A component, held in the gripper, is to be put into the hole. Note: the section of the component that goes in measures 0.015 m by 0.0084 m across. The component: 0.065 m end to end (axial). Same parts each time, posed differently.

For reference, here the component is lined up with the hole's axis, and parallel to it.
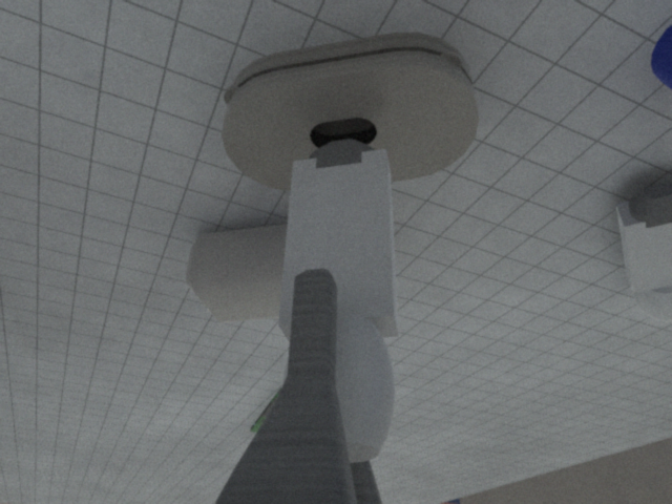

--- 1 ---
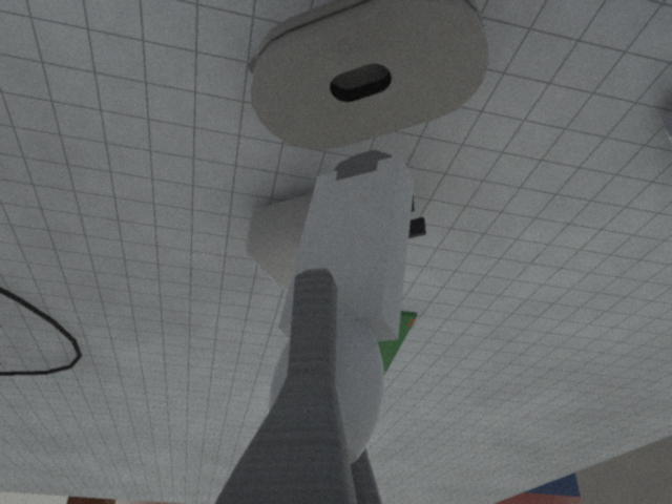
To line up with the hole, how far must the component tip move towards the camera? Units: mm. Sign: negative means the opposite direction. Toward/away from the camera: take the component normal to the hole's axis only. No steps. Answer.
+5.0
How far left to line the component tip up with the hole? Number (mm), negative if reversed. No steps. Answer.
+1.7
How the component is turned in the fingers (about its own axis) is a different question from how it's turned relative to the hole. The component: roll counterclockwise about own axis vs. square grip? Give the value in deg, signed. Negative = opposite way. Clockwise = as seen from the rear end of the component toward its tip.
+15

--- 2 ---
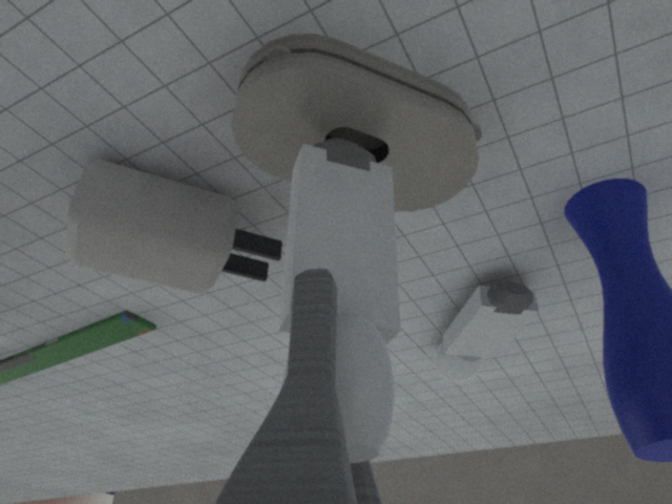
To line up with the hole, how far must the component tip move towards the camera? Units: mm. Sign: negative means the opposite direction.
-1.5
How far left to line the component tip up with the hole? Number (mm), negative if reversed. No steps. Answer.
-3.2
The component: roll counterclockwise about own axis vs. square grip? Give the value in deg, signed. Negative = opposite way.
-30

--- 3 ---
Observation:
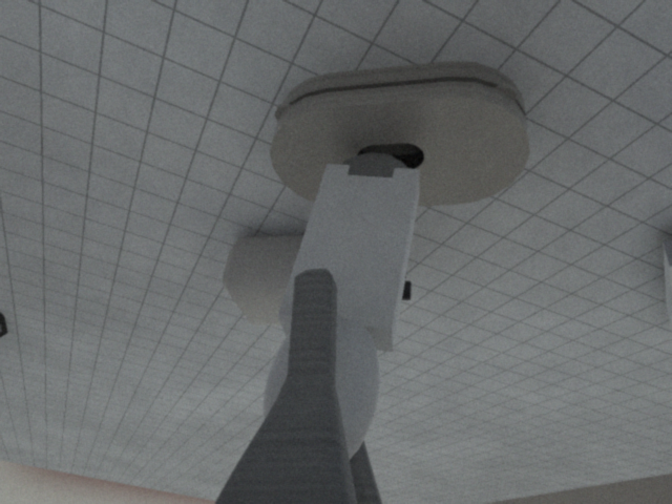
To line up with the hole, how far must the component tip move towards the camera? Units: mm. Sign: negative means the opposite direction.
-0.2
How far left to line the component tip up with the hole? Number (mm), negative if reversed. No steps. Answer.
-2.6
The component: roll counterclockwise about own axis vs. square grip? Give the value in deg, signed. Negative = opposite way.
-4

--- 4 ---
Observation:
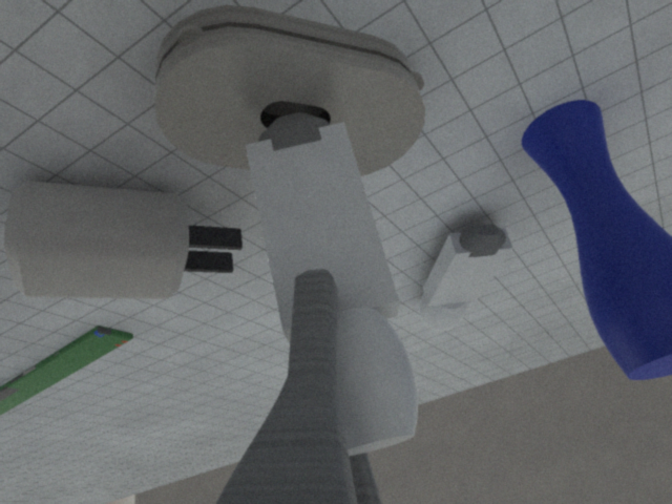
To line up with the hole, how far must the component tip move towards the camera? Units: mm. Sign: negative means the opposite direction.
-1.2
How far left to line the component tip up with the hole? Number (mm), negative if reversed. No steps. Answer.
-1.1
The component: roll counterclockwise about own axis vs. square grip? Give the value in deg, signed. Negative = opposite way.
-6

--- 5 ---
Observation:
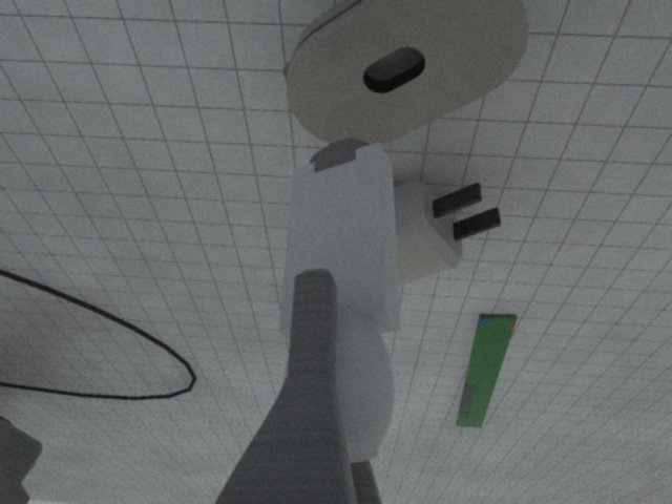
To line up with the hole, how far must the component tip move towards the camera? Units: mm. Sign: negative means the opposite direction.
+7.6
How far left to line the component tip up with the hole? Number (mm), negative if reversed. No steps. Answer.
-10.2
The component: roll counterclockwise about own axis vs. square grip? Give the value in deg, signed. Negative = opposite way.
+13

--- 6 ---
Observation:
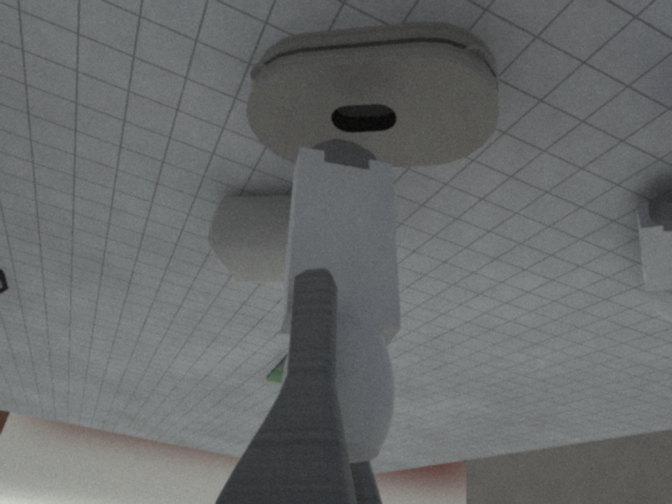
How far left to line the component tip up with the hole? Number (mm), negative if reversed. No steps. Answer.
-3.7
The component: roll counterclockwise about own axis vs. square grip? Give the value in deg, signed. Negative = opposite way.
-25

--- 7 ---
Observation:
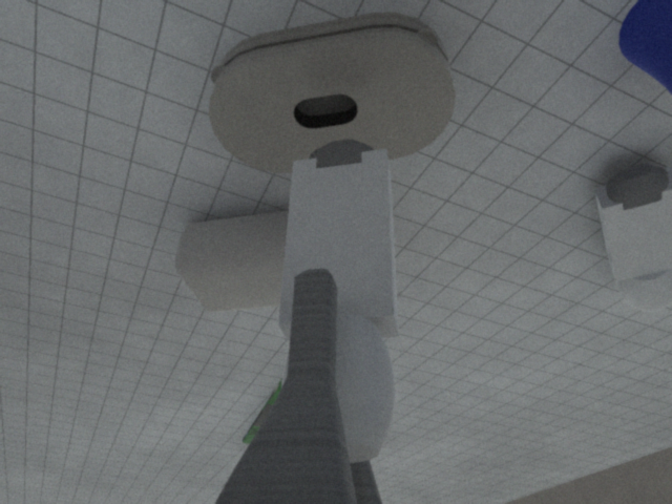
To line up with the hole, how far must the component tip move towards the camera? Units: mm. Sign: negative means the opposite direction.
+0.3
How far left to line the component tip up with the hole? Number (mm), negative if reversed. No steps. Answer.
+4.2
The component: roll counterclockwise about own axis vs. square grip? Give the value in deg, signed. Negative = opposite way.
0
